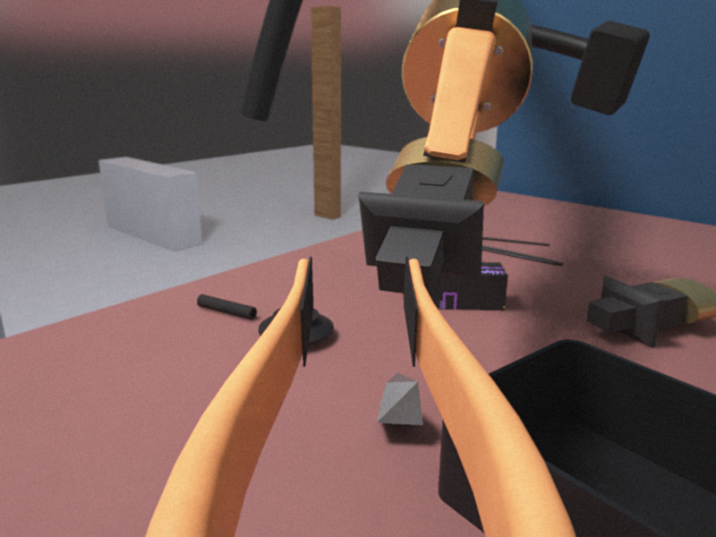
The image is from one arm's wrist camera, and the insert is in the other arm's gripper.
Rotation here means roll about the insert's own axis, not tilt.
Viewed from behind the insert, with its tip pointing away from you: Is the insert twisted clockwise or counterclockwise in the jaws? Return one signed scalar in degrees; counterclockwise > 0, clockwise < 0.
-9.1
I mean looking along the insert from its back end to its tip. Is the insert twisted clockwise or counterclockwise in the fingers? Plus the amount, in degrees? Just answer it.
clockwise, 9.1°
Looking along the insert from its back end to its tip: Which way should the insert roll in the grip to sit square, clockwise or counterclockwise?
counterclockwise
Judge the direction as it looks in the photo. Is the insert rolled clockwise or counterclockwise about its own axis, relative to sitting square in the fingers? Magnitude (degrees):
counterclockwise, 9.1°
